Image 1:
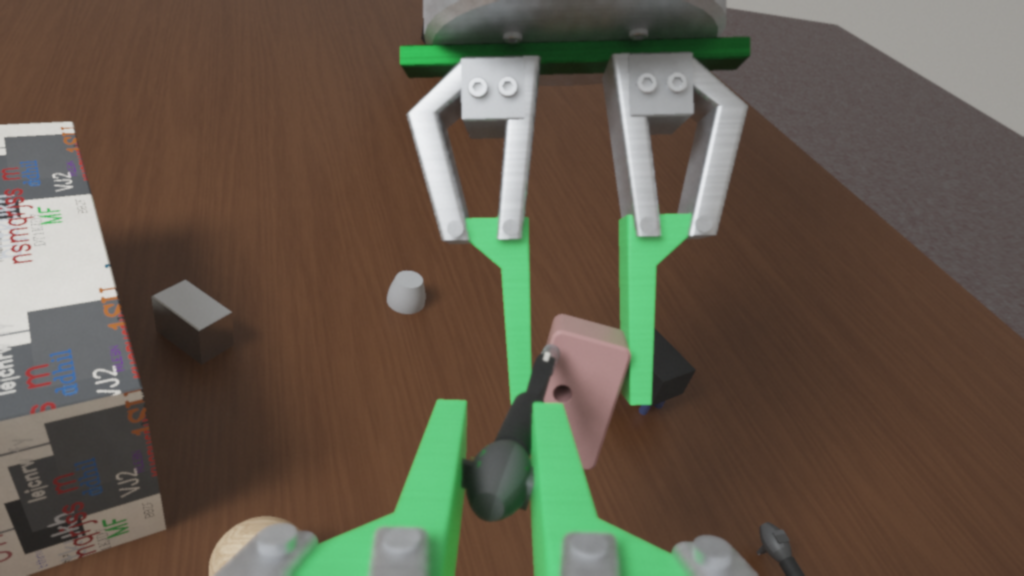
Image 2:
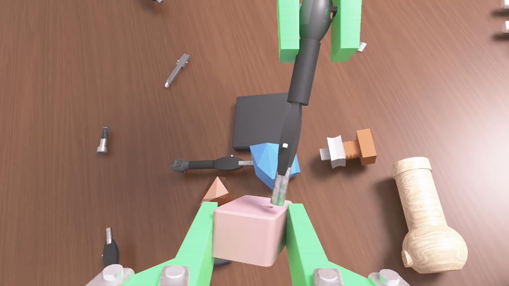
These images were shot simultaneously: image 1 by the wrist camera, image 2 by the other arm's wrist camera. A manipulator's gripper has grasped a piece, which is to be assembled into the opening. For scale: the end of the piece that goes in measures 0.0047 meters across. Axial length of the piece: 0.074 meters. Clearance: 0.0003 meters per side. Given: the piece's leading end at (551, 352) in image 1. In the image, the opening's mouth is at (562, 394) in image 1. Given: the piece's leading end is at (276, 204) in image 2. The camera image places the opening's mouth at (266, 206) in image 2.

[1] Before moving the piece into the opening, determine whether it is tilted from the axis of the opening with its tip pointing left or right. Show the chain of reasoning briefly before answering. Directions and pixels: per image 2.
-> Tip at (276, 204)
50 mm back along its center line: (306, 59)
If it were straight, that would be at (289, 56)
The difference has a component of 16.9 px right
At about 2.99 px/mm, that's 16.9 / 2.99 = 5.7 mm
Its rear end leans asin(5.7 / 50) = 7° that way, so its tip points left
Final answer: left
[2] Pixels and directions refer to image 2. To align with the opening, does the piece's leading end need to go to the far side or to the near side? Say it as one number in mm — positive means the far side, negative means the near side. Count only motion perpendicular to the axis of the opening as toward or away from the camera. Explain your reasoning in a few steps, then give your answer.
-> Image 2: tip at (276, 204), opening at (266, 206)
Image 1: tip at (551, 352), opening at (562, 394)
Let g be the gap along the axis, d the offset away from image 2's camera, and s the offset to the right in image 2
s ≈ 3.7 mm
In image 2 it looks 1.0 mm out along the axis: 0.98 g + 0.18 d = 1.0
In image 1 it looks -10.9 mm out along the axis: 0.4 g + 0.92 d - 0.03 s = -10.9
Solving: g = 3.4 mm, d = -13.2 mm
Final answer: 13.2
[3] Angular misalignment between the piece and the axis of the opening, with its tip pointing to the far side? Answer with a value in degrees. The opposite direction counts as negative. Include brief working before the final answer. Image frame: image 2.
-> If it were straight, the piece would be seen about 80° from end-on
It's seen about 81° from end-on
Its rear end leans 81 - 80 = 1° to the far side, so its tip points to the near side
Final answer: -1
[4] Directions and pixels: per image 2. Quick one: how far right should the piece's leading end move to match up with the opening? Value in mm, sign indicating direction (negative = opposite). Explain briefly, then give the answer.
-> Tip at (276, 204), opening at (266, 206)
Gap along the axis ≈ 3.5 mm
Pushed straight in, it lands at (275, 214)
Its miss has a component of 10.4 px right
Scale that way ≈ 2.81 px/mm
Offset = 10.4 / 2.81 = 3.7 mm
Final answer: -3.7
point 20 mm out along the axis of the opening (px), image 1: (561, 426)
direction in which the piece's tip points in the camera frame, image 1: [0.20, -0.25, 0.95]
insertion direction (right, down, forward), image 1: [0.08, -0.25, 0.96]
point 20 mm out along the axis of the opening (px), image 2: (270, 153)
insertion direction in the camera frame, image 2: [-0.09, 1.00, 0.00]
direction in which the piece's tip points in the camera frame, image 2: [-0.20, 0.98, 0.00]
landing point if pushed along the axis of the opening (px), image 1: (551, 347)
